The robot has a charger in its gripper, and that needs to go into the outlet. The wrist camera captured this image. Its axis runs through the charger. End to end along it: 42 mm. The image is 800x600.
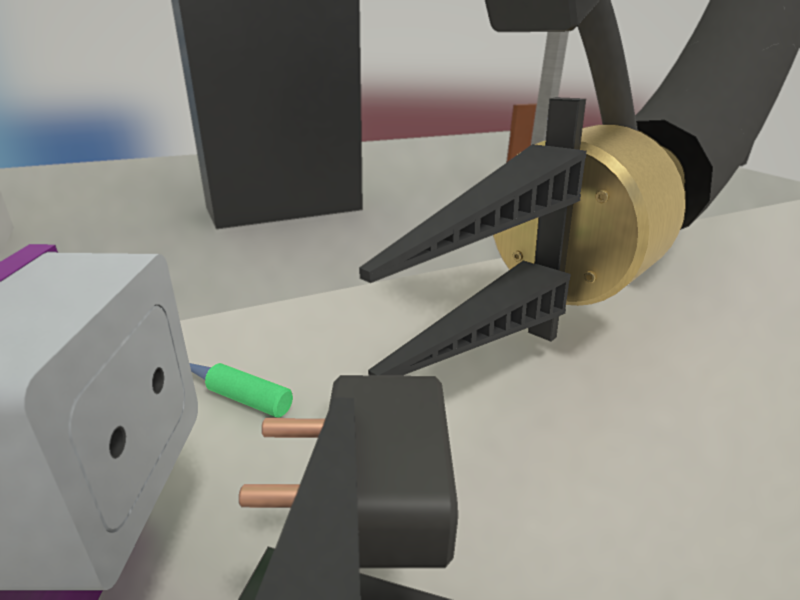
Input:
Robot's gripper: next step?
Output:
Shift the charger 10 mm up in the image and 5 mm toward the camera. Then slide it straight in.
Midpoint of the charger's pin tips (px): (252, 459)
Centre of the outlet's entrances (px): (139, 408)
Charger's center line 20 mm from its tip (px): (346, 459)
